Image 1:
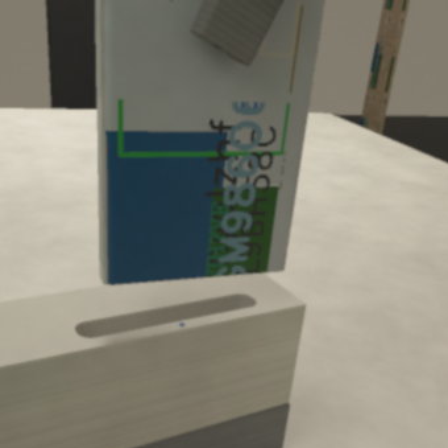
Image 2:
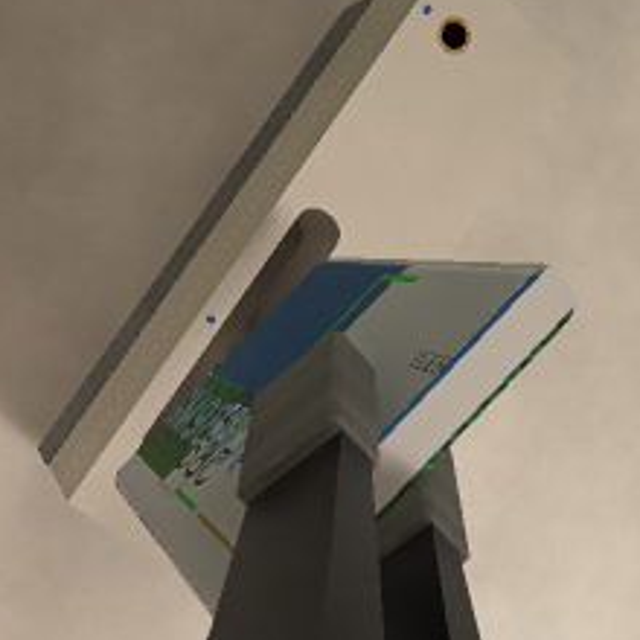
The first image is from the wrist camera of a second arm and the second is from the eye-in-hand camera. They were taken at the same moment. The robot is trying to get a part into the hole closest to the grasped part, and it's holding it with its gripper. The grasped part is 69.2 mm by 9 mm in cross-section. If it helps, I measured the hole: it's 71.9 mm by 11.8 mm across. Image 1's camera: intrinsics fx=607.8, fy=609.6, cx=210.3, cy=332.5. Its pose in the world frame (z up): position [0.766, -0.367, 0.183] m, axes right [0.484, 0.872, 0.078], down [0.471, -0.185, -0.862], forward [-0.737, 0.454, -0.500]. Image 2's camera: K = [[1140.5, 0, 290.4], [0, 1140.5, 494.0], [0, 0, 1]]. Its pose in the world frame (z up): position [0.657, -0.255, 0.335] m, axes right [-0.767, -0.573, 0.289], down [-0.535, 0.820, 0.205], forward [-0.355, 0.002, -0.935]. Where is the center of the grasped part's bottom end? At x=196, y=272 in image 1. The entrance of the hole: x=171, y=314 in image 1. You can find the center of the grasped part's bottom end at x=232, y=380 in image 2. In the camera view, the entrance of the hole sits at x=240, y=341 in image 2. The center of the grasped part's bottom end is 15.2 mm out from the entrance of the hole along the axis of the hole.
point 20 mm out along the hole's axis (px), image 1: x=173, y=263
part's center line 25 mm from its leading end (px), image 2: x=262, y=394
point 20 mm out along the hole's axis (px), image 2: x=263, y=348
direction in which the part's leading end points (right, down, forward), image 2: [-0.29, -0.20, 0.94]
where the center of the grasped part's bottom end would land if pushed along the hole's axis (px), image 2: x=216, y=373
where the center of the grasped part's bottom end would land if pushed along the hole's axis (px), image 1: x=194, y=310
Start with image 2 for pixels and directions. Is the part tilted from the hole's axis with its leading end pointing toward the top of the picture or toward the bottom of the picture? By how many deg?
0.0°
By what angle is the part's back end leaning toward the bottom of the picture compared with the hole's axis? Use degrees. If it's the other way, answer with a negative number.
0.0
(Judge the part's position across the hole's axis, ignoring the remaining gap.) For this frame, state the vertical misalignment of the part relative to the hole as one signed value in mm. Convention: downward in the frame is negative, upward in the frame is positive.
-7.3 mm
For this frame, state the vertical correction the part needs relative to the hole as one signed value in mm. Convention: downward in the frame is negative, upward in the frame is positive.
+7.3 mm
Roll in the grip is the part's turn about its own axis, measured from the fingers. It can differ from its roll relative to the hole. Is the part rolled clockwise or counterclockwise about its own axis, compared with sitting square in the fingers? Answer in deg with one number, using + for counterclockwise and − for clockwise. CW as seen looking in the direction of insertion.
-0.1
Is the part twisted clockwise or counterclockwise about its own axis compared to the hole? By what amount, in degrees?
9.3° clockwise
